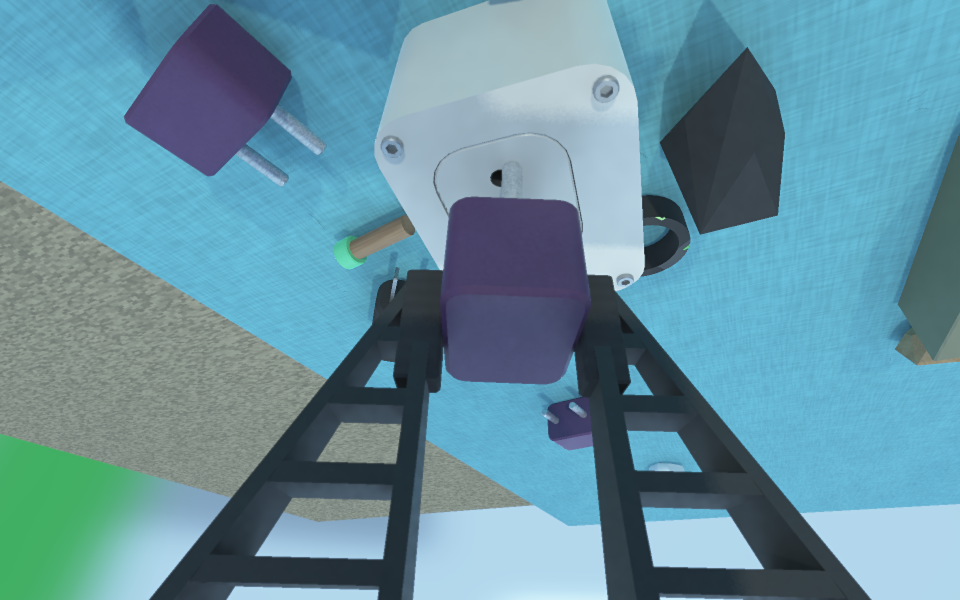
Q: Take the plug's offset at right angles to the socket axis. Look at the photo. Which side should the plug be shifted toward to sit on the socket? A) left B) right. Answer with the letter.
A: B
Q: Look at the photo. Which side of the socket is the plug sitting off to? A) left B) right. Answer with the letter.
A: A
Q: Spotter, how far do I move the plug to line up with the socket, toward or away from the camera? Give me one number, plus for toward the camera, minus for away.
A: -2.6 mm
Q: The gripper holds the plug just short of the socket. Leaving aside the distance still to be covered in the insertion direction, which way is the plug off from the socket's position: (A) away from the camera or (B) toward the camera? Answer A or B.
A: B
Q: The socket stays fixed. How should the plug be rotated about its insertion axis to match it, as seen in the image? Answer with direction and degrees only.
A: counterclockwise 18.9 degrees
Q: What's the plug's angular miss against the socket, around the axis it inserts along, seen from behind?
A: 18.9 degrees clockwise
